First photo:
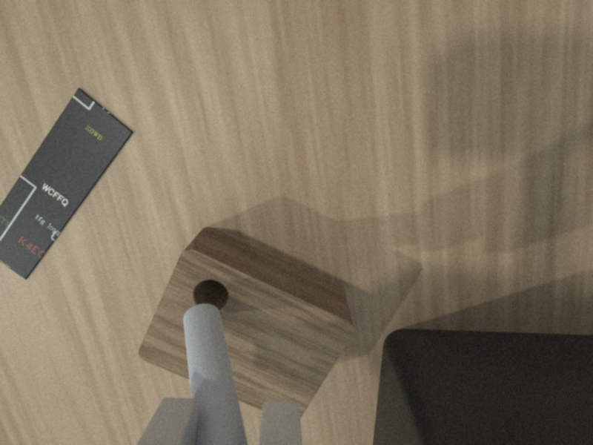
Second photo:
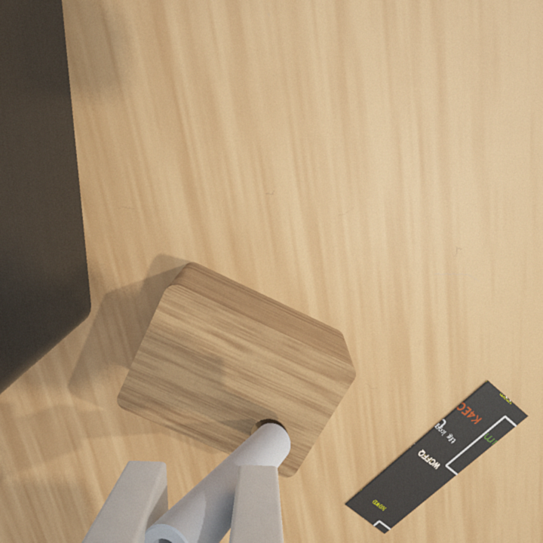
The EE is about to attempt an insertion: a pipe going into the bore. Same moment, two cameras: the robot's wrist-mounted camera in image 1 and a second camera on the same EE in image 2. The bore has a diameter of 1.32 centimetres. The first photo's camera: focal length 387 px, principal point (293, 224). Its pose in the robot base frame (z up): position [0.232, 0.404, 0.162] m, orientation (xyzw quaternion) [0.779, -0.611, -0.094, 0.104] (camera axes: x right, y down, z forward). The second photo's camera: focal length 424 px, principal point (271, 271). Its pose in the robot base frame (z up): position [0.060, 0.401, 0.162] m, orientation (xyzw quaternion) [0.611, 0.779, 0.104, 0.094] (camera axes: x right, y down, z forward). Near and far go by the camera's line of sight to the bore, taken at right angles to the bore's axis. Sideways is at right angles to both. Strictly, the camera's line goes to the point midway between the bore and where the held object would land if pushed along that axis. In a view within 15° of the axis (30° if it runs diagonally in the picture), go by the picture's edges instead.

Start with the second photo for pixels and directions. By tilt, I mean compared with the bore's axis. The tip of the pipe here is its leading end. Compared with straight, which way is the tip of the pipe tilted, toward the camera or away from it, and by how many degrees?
Away from the camera, 17°
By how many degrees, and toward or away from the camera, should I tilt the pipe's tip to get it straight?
17 degrees, toward the camera.
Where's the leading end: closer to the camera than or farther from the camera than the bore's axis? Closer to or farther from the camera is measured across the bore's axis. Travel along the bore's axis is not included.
closer
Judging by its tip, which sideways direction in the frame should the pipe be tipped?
Left
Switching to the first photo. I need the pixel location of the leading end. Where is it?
(201, 317)
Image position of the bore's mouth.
(211, 296)
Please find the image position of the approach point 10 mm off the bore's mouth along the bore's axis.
(204, 309)
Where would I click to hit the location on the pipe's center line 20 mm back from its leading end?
(208, 362)
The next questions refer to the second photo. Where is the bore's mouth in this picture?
(268, 435)
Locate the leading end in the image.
(272, 442)
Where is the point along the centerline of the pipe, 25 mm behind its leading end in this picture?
(243, 473)
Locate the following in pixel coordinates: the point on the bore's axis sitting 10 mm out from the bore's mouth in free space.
(267, 454)
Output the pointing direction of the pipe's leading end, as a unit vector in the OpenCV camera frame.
[0.34, 0.02, 0.94]
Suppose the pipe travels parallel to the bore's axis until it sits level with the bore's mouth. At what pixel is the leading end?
(272, 426)
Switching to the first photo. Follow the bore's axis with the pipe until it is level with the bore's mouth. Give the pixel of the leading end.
(207, 305)
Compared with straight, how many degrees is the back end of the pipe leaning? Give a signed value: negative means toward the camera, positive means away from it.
+7°
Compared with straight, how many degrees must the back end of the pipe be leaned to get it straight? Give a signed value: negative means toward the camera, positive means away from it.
-7°
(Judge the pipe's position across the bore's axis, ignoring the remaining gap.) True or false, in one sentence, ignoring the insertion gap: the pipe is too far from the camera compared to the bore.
True, it is too far from the camera.
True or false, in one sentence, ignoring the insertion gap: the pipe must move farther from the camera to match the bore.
False, it must not move farther from the camera.
